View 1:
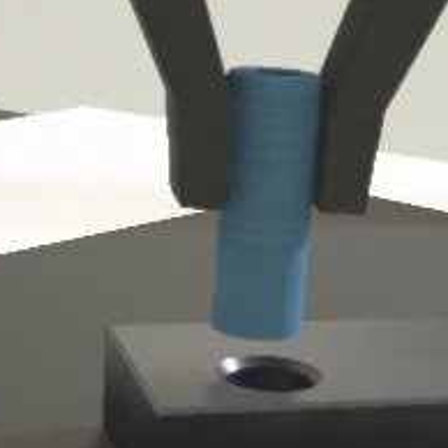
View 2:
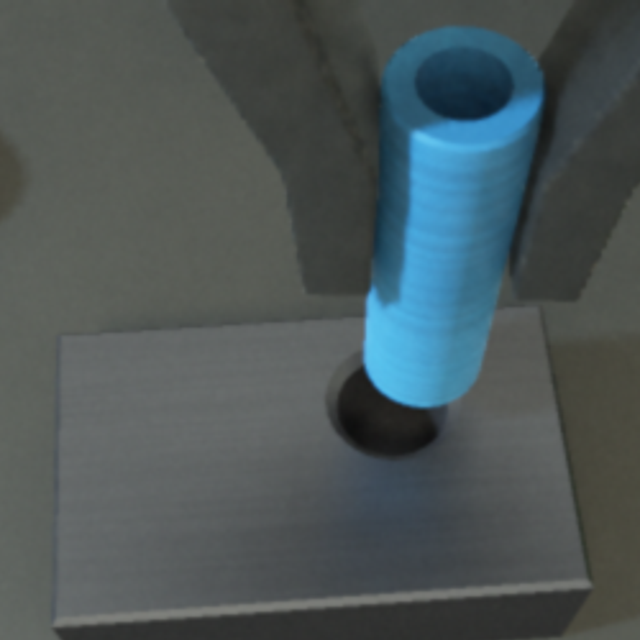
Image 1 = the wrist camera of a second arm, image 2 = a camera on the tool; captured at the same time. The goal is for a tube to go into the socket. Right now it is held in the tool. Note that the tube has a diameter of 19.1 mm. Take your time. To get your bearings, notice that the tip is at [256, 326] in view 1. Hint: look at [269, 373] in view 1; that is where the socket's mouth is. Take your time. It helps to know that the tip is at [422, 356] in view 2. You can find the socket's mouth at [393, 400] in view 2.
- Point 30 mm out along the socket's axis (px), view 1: [280, 239]
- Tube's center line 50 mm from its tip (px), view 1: [273, 89]
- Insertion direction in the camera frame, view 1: [-0.07, 0.94, 0.34]
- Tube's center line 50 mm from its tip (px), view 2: [460, 107]
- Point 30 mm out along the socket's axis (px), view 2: [405, 288]
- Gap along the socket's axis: 11 mm
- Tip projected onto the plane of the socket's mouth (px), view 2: [417, 393]
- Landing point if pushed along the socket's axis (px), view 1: [252, 375]
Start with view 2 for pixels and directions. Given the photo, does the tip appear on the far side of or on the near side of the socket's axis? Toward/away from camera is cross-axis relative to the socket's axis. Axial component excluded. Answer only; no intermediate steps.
Far side
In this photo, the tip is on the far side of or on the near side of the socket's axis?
Far side
